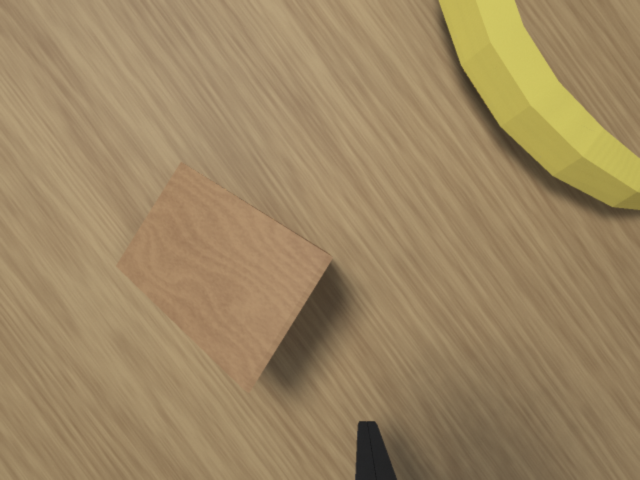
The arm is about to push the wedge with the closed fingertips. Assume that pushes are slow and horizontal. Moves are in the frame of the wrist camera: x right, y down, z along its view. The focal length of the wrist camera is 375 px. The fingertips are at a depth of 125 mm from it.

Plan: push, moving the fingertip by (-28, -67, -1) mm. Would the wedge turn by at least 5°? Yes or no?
Yes

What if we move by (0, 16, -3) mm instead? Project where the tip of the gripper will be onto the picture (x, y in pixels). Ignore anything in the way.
(367, 477)

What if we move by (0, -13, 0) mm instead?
(366, 386)

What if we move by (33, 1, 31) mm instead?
(436, 390)
